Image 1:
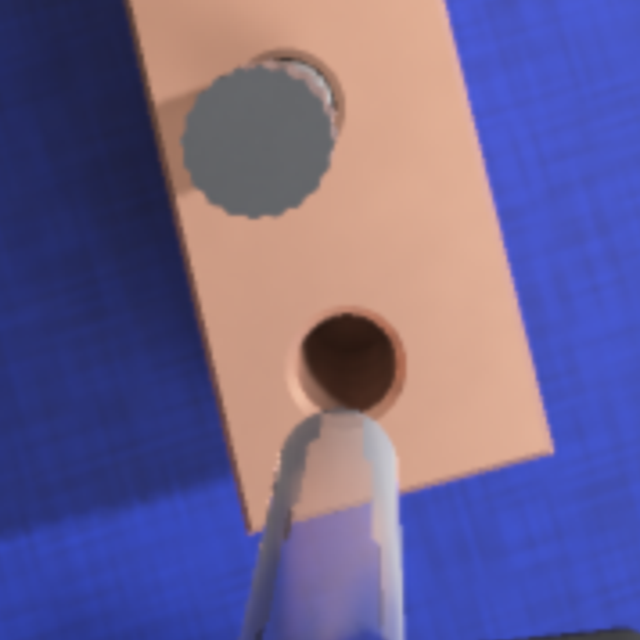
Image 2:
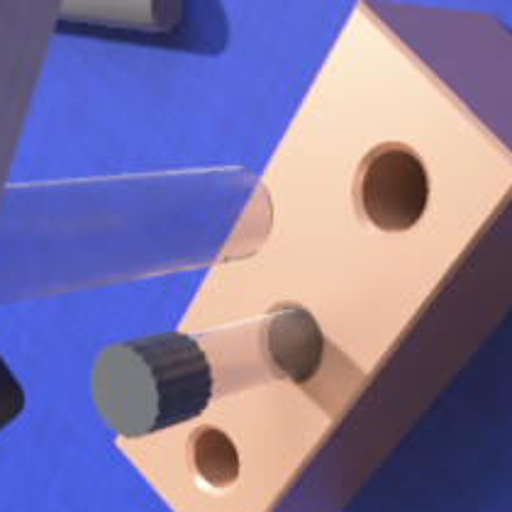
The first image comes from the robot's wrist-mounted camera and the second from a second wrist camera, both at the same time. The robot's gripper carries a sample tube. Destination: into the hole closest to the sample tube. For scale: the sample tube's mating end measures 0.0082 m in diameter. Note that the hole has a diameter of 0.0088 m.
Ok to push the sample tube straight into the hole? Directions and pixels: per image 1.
Yes. It's lined up and straight, so guide it straight in.
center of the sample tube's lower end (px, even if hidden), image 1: [337, 465]
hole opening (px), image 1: [346, 367]
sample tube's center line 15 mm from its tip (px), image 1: [330, 545]
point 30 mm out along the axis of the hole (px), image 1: [337, 475]
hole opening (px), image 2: [390, 192]
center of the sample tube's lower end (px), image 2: [242, 213]
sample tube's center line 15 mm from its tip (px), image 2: [134, 227]
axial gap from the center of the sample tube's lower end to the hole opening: 27.6 mm
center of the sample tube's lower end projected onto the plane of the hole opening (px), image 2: [391, 192]
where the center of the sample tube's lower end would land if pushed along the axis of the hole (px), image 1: [345, 367]
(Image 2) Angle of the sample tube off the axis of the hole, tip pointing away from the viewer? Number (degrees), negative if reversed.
0.3
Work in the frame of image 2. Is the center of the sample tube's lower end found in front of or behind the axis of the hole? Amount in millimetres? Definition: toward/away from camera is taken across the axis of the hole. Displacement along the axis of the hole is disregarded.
0.1 mm in front
